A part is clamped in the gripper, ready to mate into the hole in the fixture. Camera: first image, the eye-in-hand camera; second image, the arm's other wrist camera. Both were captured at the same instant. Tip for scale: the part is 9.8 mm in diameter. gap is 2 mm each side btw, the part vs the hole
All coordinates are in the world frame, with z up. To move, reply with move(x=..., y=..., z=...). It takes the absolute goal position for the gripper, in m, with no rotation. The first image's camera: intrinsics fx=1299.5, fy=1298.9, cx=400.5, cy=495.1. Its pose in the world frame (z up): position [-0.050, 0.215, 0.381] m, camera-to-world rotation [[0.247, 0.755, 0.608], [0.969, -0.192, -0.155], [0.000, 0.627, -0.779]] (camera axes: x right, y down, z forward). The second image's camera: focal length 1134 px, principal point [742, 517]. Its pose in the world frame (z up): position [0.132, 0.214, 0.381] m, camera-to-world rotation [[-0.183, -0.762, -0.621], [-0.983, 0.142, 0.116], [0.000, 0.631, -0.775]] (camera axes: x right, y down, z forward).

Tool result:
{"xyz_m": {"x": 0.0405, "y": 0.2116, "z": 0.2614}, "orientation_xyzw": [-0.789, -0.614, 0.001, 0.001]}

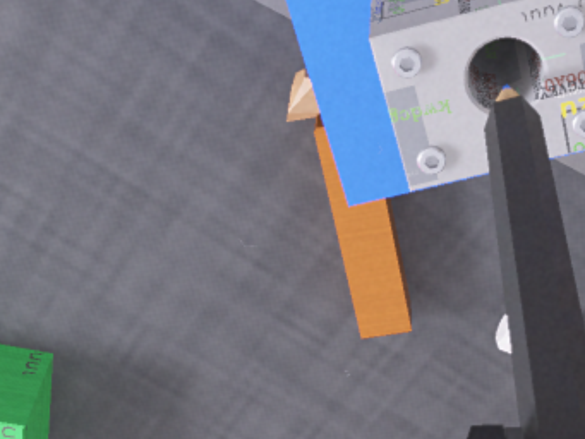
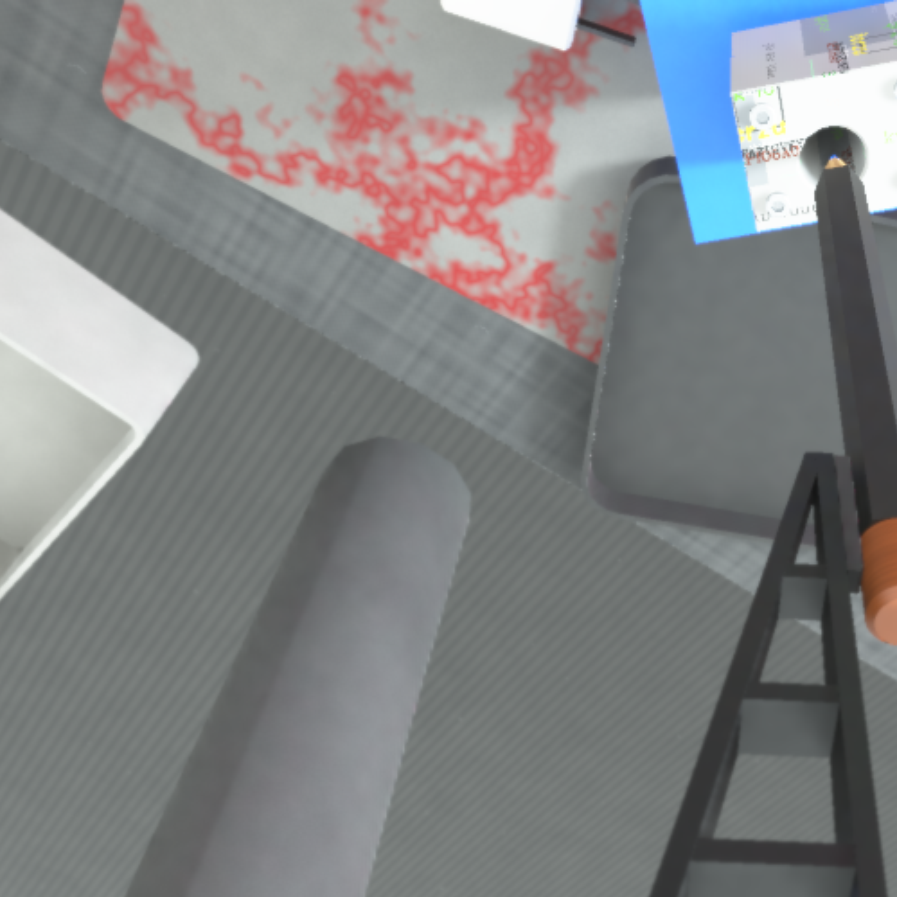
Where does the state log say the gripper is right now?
{"x": 0.0405, "y": 0.2116, "z": 0.2614}

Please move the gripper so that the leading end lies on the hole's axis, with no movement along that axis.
move(x=0.0392, y=0.2119, z=0.2614)
